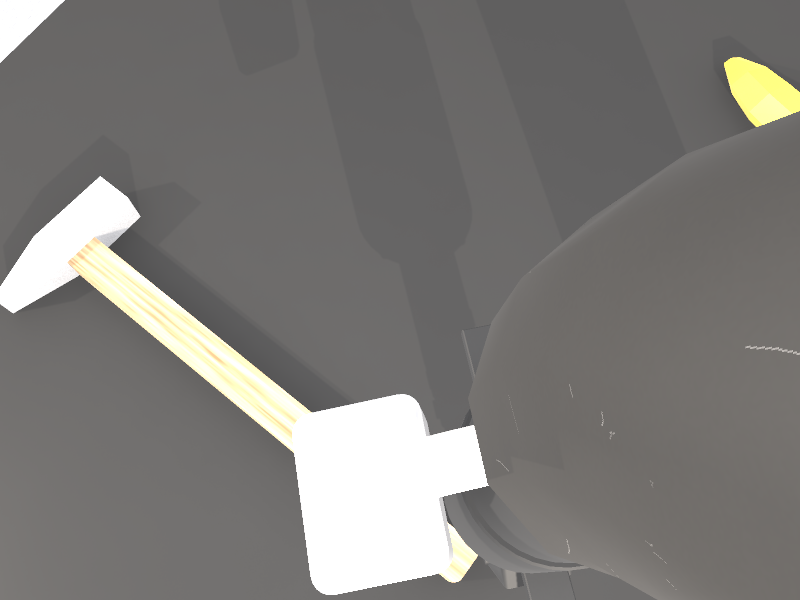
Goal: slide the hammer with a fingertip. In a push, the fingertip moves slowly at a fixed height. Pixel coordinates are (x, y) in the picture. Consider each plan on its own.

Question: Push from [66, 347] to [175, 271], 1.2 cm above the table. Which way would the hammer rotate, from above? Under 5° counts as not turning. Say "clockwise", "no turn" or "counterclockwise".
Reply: counterclockwise

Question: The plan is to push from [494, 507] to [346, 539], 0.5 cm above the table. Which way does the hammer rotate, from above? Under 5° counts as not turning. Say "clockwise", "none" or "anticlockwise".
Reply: clockwise

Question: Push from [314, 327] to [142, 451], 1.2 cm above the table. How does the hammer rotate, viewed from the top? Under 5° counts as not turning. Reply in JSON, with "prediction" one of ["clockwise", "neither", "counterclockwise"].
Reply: {"prediction": "clockwise"}

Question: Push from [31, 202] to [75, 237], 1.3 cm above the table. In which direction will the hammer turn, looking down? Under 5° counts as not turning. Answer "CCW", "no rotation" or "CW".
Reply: no rotation

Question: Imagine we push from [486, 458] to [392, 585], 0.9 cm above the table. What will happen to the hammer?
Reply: It slides, and turns clockwise by about 10° (seen from above).

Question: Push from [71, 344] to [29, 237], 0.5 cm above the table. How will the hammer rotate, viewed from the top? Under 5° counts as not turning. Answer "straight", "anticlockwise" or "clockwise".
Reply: clockwise

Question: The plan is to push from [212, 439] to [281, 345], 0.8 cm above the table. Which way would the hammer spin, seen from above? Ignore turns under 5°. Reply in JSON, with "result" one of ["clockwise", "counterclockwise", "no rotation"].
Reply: {"result": "counterclockwise"}

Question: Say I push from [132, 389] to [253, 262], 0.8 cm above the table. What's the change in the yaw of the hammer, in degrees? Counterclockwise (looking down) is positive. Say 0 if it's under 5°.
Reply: 44
